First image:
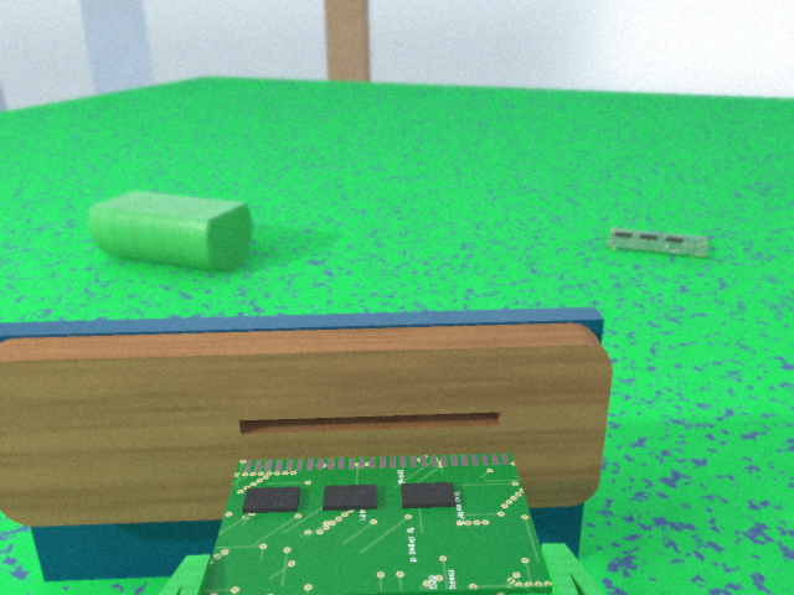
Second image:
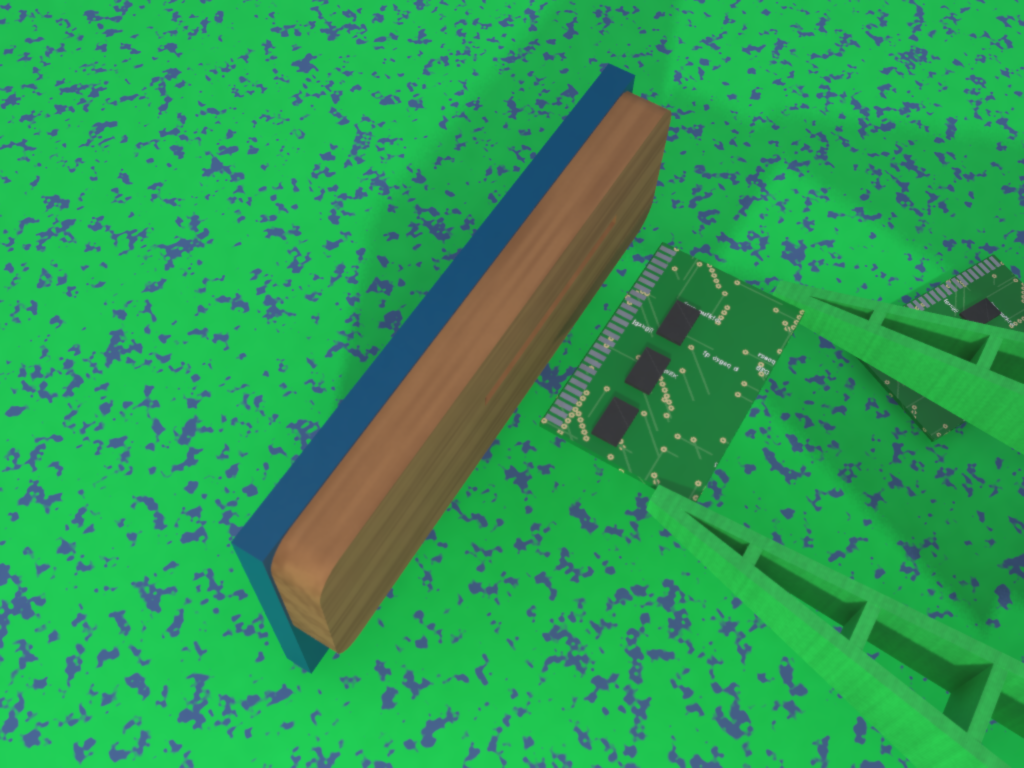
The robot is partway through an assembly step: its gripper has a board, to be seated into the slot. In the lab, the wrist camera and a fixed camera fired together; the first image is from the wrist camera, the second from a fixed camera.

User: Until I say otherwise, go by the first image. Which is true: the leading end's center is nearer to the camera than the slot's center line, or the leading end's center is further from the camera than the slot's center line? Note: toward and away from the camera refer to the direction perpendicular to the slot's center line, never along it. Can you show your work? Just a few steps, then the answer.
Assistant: The first image: leading end at [376, 459], slot at [371, 423]
The second image: leading end at [603, 329], slot at [553, 305]
Let g be the gap along the axis, d the offset away from the first image's camera, and s the offset to the right in the first image
s ≈ 0.9 mm
In the first image it looks 7.0 mm out along the axis: 0.55 g + 0.84 d = 7.0
In the second image it looks 11.6 mm out along the axis: 0.97 g + 0.2 d + 0.13 s = 11.6
Solving: g = 11.7 mm, d = 0.7 mm
Final answer: Further
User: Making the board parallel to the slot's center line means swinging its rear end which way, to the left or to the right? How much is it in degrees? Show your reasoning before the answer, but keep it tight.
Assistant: Leading end at [376, 459]
30 mm back along its center line: [378, 574]
If it were straight, that would be at [378, 574]
The difference has a component of 0.0 px to the left
At about 6.31 px/mm, that's 0.0 / 6.31 = 0.0 mm
Its rear end leans asin(0.0 / 30) = 0° that way
Final answer: 0 degrees
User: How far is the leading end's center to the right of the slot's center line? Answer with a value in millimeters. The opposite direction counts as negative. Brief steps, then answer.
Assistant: Leading end at [376, 459], slot at [371, 423]
Gap along the axis ≈ 11.6 mm
Pushed straight in, it lands at [375, 426]
Its miss has a component of 4.3 px to the right
Scale that way ≈ 4.71 px/mm
Offset = 4.3 / 4.71 = 0.9 mm
Final answer: +0.9
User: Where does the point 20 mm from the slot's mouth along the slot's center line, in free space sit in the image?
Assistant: [371, 483]
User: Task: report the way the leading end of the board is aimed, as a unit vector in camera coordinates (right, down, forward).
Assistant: [-0.05, -0.38, 0.93]
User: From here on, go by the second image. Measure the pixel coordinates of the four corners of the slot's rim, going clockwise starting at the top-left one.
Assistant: [617, 213], [615, 223], [484, 406], [485, 398]
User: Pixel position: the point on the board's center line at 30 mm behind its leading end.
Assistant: [731, 395]
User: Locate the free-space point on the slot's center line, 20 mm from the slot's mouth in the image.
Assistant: [637, 348]
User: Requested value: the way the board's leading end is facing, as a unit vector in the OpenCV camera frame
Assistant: [-0.86, -0.46, 0.23]
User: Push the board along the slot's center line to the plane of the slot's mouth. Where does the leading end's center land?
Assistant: [555, 304]
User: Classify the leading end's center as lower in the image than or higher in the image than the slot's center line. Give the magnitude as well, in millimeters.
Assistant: Higher, 0.4 mm
